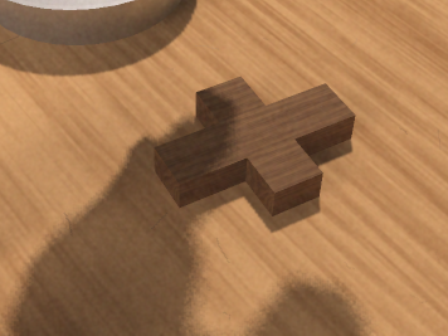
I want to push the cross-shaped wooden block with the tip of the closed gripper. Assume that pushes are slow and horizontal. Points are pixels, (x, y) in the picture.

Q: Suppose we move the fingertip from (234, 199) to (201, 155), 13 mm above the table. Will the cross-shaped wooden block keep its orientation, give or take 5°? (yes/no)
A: no

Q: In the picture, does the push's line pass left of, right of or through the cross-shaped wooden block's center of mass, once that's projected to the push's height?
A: Left of it

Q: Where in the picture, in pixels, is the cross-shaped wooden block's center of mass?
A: (255, 142)

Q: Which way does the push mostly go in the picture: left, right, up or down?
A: up
